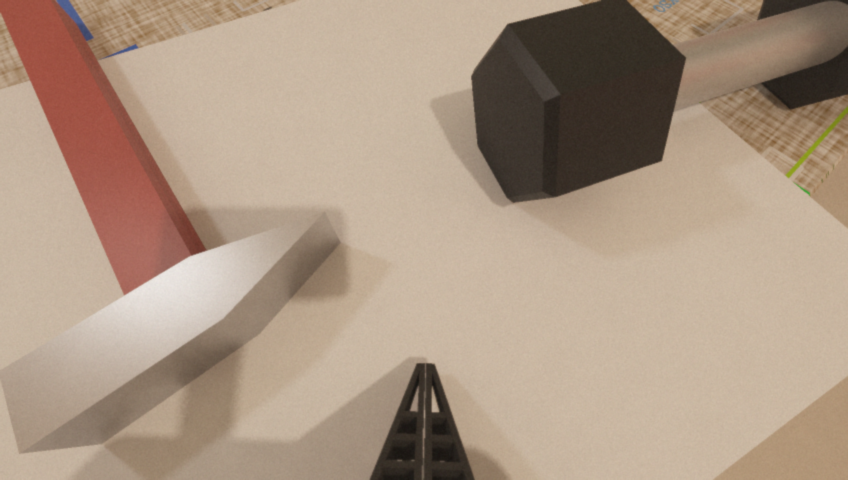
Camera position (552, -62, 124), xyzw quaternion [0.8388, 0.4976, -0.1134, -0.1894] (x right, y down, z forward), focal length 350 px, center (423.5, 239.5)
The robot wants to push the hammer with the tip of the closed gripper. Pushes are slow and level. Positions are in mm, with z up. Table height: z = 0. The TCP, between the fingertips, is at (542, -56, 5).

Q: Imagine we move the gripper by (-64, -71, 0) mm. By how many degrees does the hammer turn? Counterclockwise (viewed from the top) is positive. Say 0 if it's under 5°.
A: 0

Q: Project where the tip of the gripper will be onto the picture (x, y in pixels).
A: (158, 300)

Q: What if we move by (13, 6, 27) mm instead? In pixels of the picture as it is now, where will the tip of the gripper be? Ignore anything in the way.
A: (473, 393)
